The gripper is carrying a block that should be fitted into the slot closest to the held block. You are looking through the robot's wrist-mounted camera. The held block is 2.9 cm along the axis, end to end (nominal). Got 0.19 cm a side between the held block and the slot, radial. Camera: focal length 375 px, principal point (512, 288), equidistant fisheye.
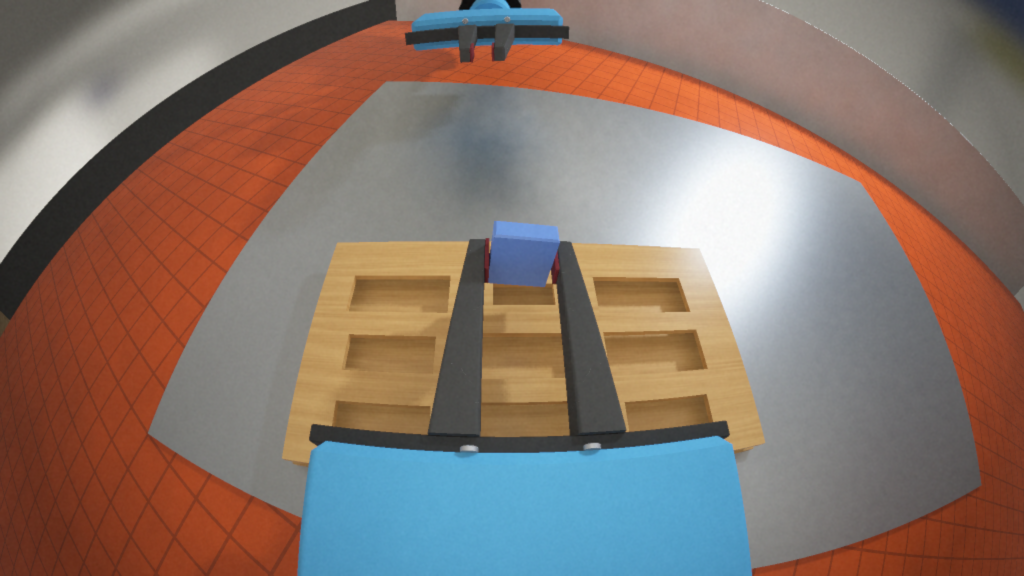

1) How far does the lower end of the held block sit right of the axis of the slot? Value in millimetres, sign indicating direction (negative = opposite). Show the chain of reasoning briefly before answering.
Leading end at (515, 278), slot at (523, 293)
Gap along the axis ≈ 11.9 mm
Pushed straight in, it lands at (514, 294)
Its miss has a component of 9.4 px left
Scale that way ≈ 2.18 px/mm
Offset = 9.4 / 2.18 = 4.3 mm
So: -4.3
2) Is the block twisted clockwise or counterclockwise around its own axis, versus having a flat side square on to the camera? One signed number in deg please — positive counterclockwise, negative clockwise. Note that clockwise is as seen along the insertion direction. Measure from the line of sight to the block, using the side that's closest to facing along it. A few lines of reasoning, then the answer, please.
Across its leading end, its midline runs from (489, 276) to (542, 280)
Square to the camera, that would run from (489, 272) to (541, 284)
So it's rolled about 12° counterclockwise
So: 12
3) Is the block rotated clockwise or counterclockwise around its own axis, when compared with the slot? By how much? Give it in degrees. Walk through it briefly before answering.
Across its leading end, its midline runs from (489, 276) to (542, 280)
Matched to the slot, that would run from (489, 276) to (542, 279)
So it's rolled about 1° clockwise
So: 1 degree clockwise
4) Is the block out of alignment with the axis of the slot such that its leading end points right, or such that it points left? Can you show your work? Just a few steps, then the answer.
Leading end at (515, 278)
20 mm back along its center line: (523, 246)
If it were straight, that would be at (518, 246)
The difference has a component of 4.3 px right
At about 2.55 px/mm, that's 4.3 / 2.55 = 1.7 mm
Its top leans asin(1.7 / 20) = 5° that way, so its leading end points left
So: left
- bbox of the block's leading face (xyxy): [489, 269, 542, 286]
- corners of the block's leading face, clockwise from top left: (489, 269), (541, 273), (542, 286), (489, 282)
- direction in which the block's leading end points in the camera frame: [-0.13, 0.59, 0.79]
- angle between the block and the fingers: 89 degrees
